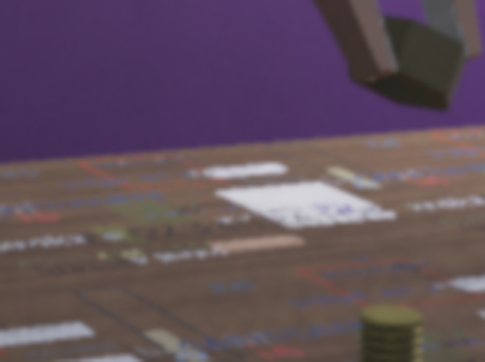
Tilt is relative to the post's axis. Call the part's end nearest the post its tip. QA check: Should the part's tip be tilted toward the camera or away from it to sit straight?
The tip should be tilted 27.0° away from the camera.
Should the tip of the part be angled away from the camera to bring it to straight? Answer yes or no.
yes
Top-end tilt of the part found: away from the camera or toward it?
The top end is tilted 27.0° away from the camera.
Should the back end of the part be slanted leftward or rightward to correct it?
It should be slanted leftward.
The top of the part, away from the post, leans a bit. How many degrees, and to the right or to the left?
16.3° to the right
